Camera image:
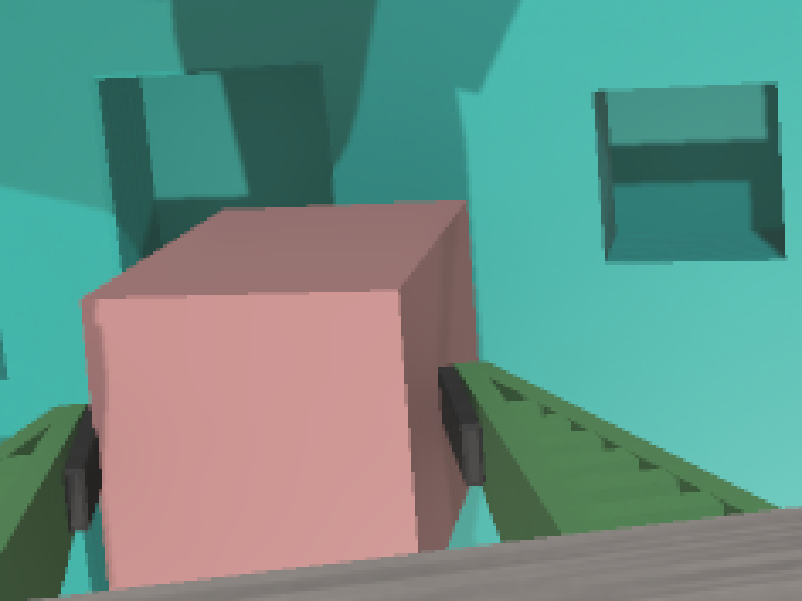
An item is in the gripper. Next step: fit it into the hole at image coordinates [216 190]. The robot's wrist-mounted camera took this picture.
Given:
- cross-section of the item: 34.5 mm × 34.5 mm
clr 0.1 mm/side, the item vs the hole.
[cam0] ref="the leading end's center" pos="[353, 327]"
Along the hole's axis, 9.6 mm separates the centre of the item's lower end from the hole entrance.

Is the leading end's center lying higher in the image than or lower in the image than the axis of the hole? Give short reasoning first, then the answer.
Leading end at [353, 327], hole at [216, 190]
Gap along the axis ≈ 9.6 mm
Pushed straight in, it lands at [372, 304]
Its miss has a component of 102.9 px toward the bottom of the picture
Scale that way ≈ 6.58 px/mm
Offset = 102.9 / 6.58 = 15.6 mm
Final answer: lower
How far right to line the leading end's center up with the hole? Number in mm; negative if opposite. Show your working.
Leading end at [353, 327], hole at [216, 190]
Gap along the axis ≈ 9.6 mm
Pushed straight in, it lands at [372, 304]
Its miss has a component of 153.7 px right
Scale that way ≈ 6.52 px/mm
Offset = 153.7 / 6.52 = 23.6 mm
Final answer: -23.6
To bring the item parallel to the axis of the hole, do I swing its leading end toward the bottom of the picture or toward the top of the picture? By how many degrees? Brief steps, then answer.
Leading end at [353, 327]
30 mm back along its center line: [295, 398]
If it were straight, that would be at [280, 413]
The difference has a component of 16.0 px toward the top of the picture
At about 7.99 px/mm, that's 16.0 / 7.99 = 2.0 mm
Its tail end leans asin(2.0 / 30) = 4° that way, so its leading end points toward the bottom of the picture
Final answer: 4° up
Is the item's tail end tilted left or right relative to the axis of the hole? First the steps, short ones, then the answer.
Leading end at [353, 327]
30 mm back along its center line: [295, 398]
If it were straight, that would be at [280, 413]
The difference has a component of 15.0 px right
At about 8.09 px/mm, that's 15.0 / 8.09 = 1.9 mm
Its tail end leans asin(1.9 / 30) = 4° that way, so its leading end points left
Final answer: right
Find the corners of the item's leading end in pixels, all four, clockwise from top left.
[223, 209], [467, 200], [484, 446], [244, 447]
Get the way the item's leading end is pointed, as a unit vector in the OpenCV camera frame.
[0.17, -0.11, 0.98]
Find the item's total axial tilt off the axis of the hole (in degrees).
5
